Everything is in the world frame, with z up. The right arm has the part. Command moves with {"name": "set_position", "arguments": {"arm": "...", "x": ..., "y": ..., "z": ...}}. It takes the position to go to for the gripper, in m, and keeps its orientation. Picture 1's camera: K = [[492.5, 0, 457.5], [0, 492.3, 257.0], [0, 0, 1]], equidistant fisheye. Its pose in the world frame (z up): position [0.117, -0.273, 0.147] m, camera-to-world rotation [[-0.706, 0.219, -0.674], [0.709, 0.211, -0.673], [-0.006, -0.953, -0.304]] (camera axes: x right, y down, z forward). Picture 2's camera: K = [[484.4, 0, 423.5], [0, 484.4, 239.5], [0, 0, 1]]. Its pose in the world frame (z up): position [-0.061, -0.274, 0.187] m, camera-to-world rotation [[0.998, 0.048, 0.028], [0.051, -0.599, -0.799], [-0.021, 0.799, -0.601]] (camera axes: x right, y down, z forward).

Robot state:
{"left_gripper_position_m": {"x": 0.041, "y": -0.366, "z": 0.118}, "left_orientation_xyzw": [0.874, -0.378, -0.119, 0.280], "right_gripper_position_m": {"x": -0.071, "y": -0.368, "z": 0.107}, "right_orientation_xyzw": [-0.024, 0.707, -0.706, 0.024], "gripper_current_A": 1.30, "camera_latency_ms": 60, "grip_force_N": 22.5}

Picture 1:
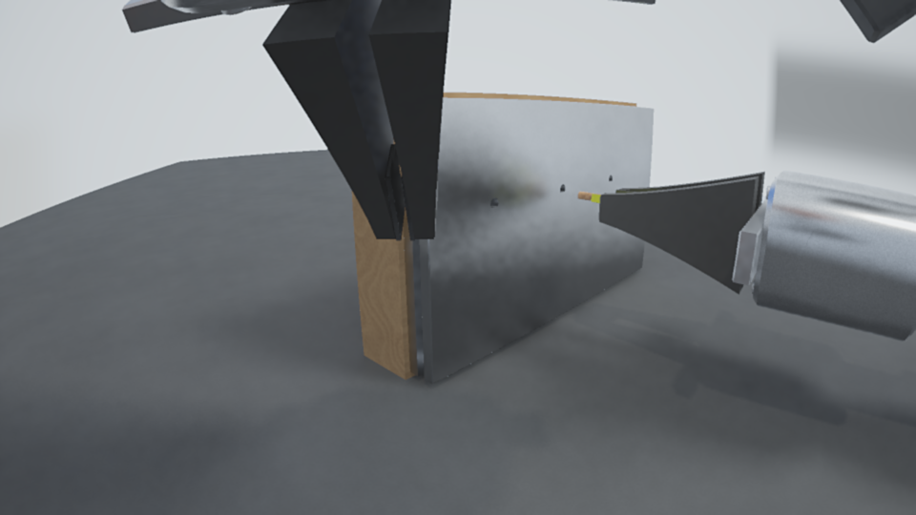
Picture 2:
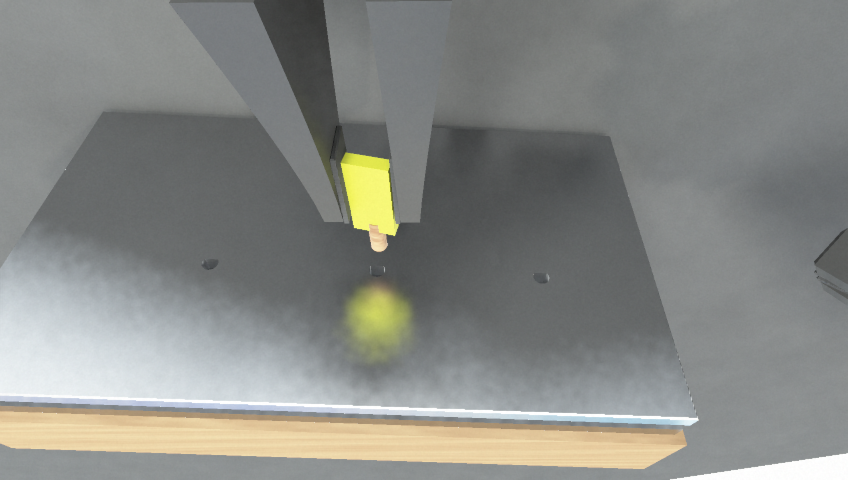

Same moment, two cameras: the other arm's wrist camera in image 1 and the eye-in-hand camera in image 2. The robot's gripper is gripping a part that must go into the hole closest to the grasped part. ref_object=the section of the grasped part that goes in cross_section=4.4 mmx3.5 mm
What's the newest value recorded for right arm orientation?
[-0.024, 0.707, -0.706, 0.024]
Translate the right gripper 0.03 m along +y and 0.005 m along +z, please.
{"name": "set_position", "arguments": {"arm": "right", "x": -0.071, "y": -0.338, "z": 0.112}}
